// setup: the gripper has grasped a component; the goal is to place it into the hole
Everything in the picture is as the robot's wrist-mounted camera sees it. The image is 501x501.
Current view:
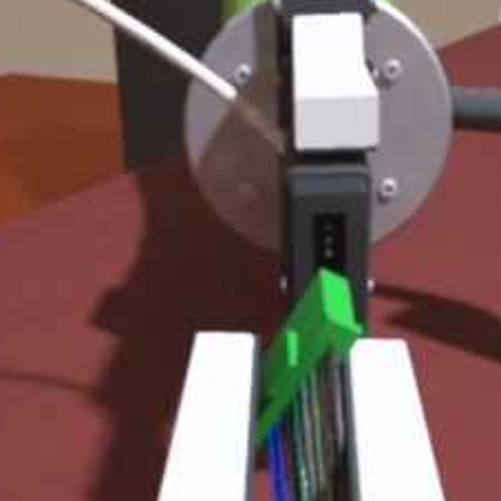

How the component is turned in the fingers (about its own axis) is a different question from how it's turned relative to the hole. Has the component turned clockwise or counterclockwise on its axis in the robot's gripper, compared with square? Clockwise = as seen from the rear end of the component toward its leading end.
Clockwise
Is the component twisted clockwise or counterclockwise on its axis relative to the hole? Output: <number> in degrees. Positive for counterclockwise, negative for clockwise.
-30
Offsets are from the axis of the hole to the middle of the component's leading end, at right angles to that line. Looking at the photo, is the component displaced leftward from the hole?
Yes
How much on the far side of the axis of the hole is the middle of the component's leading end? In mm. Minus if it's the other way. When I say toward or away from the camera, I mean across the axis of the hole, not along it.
2.4
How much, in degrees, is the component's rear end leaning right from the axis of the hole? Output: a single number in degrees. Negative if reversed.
1
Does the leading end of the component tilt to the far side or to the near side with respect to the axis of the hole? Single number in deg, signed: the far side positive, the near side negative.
-2
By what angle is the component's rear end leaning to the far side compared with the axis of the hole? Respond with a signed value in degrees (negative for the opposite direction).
2
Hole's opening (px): (329, 277)
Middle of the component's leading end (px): (298, 330)
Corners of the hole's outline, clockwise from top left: (312, 213), (346, 212), (344, 337), (313, 337)
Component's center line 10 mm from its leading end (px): (300, 364)
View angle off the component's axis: 31°
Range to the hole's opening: 15.2 cm
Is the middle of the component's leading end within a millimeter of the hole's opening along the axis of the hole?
No
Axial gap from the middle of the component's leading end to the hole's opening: 13.6 mm
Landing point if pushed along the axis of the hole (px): (297, 292)
